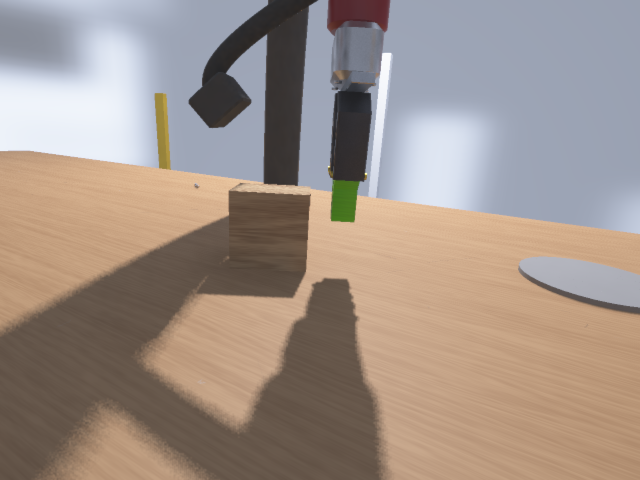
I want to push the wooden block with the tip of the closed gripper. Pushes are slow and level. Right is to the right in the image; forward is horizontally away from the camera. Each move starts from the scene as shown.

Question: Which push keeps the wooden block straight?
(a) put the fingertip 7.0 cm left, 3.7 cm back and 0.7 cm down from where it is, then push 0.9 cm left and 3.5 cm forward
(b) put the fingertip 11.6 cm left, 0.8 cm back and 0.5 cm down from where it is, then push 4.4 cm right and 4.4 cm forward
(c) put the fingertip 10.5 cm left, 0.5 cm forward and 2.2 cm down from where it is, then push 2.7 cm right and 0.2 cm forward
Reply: (c)

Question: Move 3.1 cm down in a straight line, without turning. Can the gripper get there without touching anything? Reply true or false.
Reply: true

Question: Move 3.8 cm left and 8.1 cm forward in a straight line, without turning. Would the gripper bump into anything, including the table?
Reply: Yes.

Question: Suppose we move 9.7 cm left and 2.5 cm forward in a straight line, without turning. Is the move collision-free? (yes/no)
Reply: no

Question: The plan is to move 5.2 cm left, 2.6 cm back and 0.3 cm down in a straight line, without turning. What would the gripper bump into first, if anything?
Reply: The wooden block

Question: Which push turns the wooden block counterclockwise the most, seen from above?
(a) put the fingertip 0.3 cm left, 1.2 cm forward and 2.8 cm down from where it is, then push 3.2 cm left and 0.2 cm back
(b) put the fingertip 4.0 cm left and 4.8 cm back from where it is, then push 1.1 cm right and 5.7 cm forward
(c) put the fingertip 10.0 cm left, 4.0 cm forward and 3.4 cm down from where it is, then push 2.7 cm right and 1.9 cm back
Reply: (b)
